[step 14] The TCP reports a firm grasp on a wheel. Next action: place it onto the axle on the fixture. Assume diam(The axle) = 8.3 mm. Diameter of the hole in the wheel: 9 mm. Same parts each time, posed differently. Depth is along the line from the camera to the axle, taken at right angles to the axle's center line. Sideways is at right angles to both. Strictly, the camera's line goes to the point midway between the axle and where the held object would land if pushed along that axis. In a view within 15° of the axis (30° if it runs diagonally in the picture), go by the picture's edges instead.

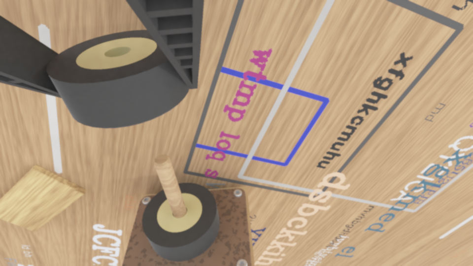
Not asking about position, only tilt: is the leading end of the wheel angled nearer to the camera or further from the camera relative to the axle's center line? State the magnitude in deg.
0°
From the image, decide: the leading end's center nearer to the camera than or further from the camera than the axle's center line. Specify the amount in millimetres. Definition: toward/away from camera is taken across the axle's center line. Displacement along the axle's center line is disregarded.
3.5 mm nearer
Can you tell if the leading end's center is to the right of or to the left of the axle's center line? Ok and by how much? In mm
1.7 mm left
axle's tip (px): [161, 159]
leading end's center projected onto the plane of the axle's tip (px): [159, 164]
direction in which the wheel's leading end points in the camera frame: [0.07, 0.77, 0.63]

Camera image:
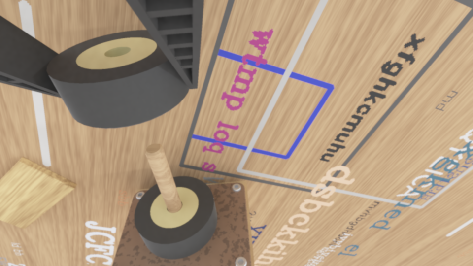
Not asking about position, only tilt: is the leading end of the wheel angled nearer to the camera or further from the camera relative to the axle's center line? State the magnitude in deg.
0°
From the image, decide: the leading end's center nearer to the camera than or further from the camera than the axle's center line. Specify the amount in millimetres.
0.0 mm
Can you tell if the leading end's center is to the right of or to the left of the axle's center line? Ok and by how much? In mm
0.0 mm
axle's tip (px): [153, 148]
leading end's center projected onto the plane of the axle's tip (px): [153, 148]
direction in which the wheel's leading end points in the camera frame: [0.07, 0.77, 0.63]

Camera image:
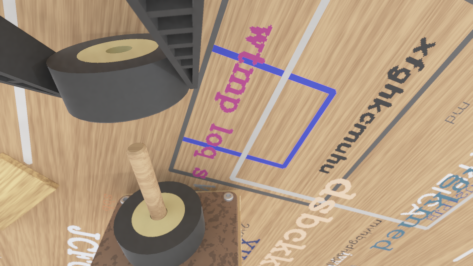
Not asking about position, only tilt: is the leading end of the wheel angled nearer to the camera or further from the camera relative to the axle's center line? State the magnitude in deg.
2° nearer
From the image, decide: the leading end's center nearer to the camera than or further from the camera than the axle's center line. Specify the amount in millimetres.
4.1 mm further
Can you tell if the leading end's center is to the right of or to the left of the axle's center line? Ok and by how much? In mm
5.0 mm right
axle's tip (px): [135, 147]
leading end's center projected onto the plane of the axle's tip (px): [145, 138]
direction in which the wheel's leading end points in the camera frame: [0.04, 0.83, 0.56]

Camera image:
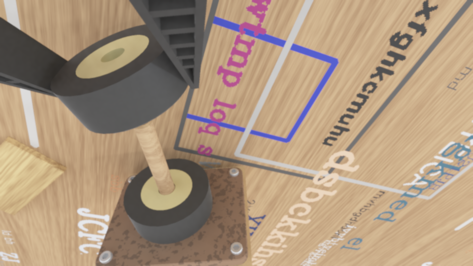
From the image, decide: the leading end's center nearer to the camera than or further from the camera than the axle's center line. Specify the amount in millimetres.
1.3 mm nearer
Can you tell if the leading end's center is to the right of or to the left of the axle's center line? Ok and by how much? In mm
2.4 mm right
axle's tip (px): [141, 121]
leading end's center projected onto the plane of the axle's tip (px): [147, 121]
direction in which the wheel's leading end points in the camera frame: [0.27, 0.68, 0.68]

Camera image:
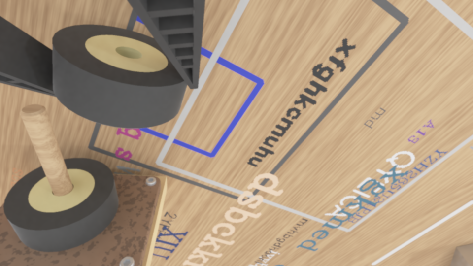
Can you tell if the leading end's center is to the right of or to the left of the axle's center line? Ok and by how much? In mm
31.1 mm right
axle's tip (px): [32, 108]
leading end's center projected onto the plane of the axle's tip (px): [125, 110]
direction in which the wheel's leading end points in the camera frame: [-0.36, 0.77, 0.53]

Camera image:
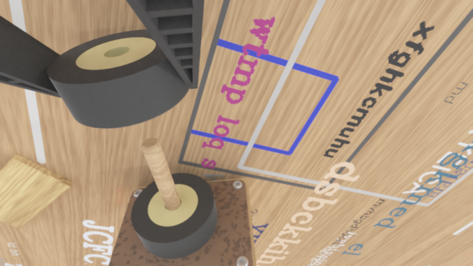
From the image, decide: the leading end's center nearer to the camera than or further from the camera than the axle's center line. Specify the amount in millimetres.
2.5 mm further
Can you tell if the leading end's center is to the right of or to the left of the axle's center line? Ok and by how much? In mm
0.9 mm right
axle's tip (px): [149, 142]
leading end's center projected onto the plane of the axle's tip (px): [150, 138]
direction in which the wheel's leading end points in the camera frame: [0.10, 0.77, 0.63]

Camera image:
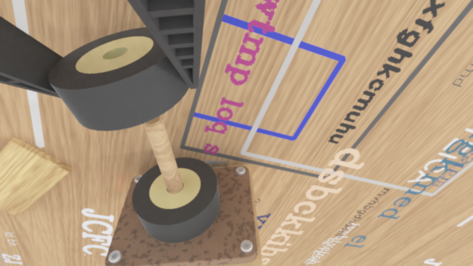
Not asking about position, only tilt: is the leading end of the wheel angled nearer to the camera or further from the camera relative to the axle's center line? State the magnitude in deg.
0°
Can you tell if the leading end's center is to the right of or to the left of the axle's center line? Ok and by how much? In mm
2.8 mm left
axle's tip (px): [152, 119]
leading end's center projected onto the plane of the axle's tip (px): [145, 120]
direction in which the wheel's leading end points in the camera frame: [0.16, 0.73, 0.66]
